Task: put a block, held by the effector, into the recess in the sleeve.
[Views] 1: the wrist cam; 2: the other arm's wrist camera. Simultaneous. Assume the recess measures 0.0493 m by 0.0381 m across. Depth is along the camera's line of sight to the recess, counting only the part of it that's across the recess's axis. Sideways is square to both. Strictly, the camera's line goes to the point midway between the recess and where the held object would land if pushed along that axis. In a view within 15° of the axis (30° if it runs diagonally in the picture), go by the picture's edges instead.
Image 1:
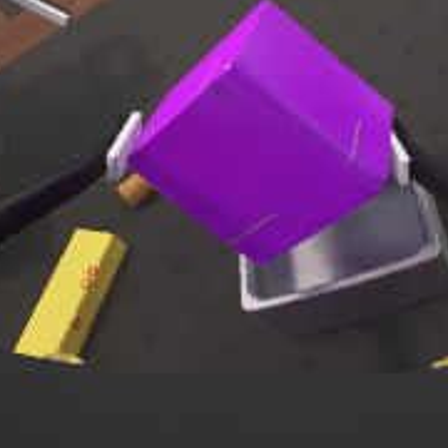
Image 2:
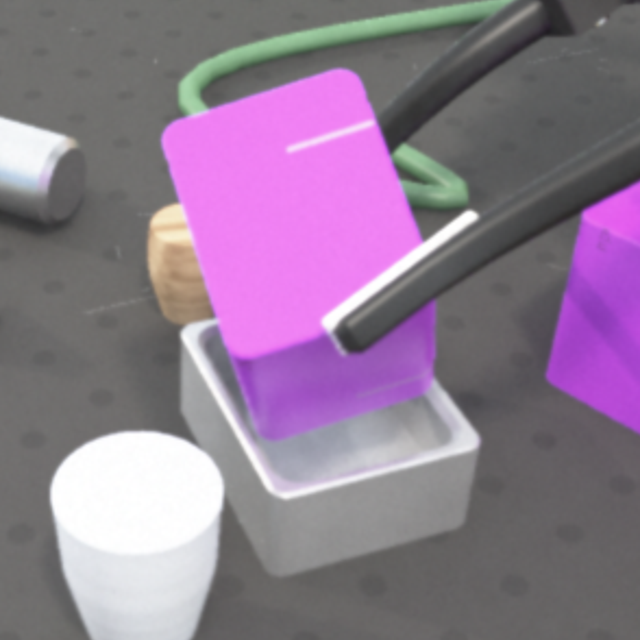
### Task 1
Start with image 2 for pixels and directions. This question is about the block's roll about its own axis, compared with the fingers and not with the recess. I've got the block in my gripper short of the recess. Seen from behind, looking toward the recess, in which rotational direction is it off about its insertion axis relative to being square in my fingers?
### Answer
Clockwise

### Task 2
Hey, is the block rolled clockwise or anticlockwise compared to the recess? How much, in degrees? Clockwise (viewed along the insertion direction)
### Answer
Clockwise, 6.3°

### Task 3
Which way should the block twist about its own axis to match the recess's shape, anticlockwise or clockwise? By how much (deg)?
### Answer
Anticlockwise, 6.3°

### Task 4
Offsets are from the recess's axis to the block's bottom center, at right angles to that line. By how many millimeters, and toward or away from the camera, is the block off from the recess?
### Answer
4.4 mm away from the camera.

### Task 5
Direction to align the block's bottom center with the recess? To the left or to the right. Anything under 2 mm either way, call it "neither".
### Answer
Right

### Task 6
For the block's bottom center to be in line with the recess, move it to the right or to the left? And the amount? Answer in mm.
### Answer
Right, 3.4 mm

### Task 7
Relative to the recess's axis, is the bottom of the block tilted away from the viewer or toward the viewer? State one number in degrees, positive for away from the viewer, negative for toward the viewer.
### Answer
30.1

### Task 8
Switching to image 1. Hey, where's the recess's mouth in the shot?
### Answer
(328, 222)

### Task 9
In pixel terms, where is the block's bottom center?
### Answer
(327, 187)

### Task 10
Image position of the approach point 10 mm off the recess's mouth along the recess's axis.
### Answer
(314, 204)

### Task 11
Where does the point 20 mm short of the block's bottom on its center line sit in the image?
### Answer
(271, 143)

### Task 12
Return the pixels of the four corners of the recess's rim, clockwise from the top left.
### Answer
(247, 195), (396, 145), (425, 248), (252, 299)

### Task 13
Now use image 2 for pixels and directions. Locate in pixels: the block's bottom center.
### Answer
(313, 313)

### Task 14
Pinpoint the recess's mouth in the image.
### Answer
(324, 382)

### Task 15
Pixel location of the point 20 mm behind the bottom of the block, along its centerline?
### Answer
(306, 272)

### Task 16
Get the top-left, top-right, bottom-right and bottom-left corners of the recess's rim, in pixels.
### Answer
(198, 332), (357, 297), (461, 436), (285, 482)

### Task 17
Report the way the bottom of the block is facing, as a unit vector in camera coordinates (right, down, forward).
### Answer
[0.12, 0.33, 0.94]

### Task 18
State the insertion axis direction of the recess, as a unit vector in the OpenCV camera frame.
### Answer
[-0.02, 0.75, 0.66]

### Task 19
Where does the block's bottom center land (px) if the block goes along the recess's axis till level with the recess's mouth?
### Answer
(309, 367)

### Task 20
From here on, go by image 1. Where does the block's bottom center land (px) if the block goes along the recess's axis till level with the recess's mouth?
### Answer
(345, 213)

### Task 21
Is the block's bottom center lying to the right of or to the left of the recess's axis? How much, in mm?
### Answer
Right, 5.5 mm

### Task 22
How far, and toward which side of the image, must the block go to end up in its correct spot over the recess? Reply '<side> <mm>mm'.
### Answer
left 5.5mm

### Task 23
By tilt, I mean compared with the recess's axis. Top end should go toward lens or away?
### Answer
toward

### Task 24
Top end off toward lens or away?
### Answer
away

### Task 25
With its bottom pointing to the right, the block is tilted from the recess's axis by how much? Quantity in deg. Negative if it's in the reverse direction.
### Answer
15.2
